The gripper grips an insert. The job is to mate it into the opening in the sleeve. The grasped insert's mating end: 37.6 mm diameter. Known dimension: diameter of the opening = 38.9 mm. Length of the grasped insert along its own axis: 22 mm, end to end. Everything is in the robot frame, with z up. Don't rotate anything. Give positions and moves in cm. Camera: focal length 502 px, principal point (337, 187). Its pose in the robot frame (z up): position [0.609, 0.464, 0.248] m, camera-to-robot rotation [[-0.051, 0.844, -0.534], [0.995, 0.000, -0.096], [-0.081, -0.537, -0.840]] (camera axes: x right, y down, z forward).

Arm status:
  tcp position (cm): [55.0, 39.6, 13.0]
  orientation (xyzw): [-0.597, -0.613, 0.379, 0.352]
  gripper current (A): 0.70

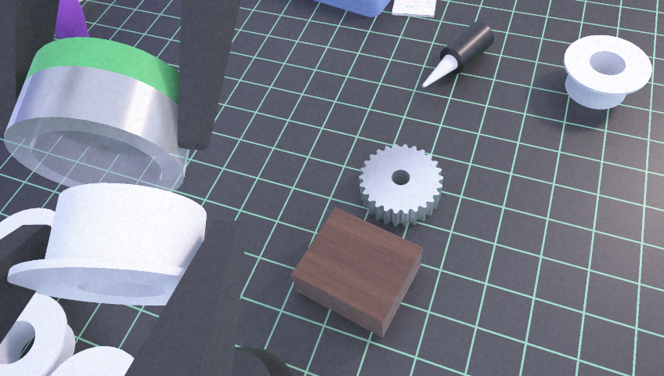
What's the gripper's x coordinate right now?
55.0
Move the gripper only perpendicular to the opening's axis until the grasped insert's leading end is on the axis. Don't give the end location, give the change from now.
[-0.1, -2.3, -1.3]
